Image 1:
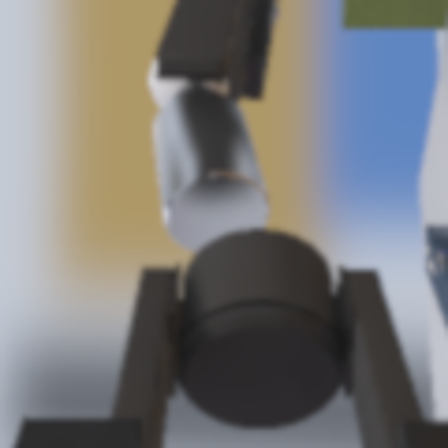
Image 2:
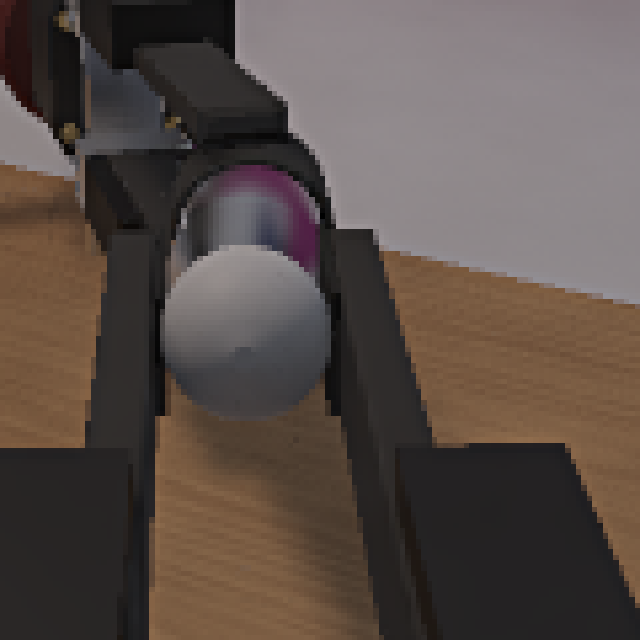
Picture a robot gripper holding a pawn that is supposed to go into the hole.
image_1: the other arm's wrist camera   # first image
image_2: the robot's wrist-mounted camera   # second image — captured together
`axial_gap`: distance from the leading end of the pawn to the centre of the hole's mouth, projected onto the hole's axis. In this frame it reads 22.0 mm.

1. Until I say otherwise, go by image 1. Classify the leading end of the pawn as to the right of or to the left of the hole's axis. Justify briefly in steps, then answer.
Leading end at x=217, y=216, hole at x=258, y=284
Gap along the axis ≈ 22.0 mm
Pushed straight in, it lands at x=216, y=281
Its miss has a component of 42.0 px left
Scale that way ≈ 4.62 px/mm
Offset = 42.0 / 4.62 = 9.1 mm
Final answer: left
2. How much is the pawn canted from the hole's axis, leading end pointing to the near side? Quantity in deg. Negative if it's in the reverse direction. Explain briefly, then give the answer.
Leading end at x=217, y=216
50 mm back along its center line: x=192, y=97
If it were straight, that would be at x=220, y=101
The difference has a component of 5.0 px to the near side
At about 2.99 px/mm, that's 5.0 / 2.99 = 1.7 mm
Its tail end leans asin(1.7 / 50) = 2° that way, so its leading end points to the far side
Final answer: -2
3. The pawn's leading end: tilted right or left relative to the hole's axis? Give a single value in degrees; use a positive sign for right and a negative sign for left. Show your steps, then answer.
Leading end at x=217, y=216
50 mm back along its center line: x=192, y=97
If it were straight, that would be at x=220, y=101
The difference has a component of 27.9 px left
At about 3.56 px/mm, that's 27.9 / 3.56 = 7.8 mm
Its tail end leans asin(7.8 / 50) = 9° that way, so its leading end points right
Final answer: 9
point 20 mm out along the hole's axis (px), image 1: x=256, y=223
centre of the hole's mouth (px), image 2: x=252, y=237
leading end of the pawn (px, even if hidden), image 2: x=251, y=235
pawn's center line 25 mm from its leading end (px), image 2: x=249, y=269
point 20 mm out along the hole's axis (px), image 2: x=255, y=278
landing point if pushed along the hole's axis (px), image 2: x=248, y=193
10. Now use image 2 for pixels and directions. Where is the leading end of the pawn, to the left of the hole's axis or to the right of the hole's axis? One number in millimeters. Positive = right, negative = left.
-0.2
